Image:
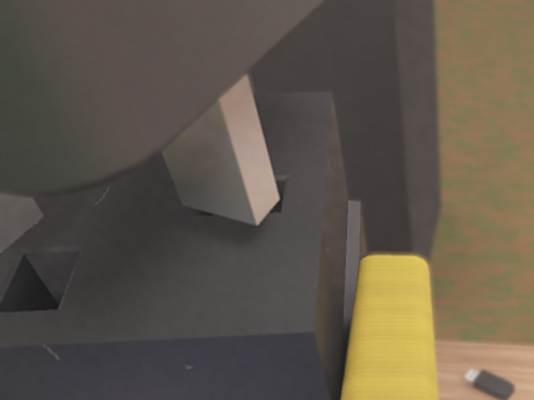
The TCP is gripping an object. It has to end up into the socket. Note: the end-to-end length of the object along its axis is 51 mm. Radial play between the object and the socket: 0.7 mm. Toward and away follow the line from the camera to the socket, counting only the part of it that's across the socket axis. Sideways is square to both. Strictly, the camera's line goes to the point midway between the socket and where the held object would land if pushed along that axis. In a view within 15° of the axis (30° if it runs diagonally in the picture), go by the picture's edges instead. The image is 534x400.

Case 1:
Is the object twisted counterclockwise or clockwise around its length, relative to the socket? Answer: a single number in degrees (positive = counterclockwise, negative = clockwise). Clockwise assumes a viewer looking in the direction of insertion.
-25.0
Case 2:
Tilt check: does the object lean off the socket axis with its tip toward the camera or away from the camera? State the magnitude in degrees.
0.9° toward
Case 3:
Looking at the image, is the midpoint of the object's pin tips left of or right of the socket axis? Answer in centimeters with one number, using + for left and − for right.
-0.05
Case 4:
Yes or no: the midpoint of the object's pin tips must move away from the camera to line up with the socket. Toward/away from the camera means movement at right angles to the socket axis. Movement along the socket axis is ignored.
yes
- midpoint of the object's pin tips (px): [166, 188]
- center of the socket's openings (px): [164, 197]
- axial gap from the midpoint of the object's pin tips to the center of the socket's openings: 0.40 cm
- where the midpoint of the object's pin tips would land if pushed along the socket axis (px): [178, 219]
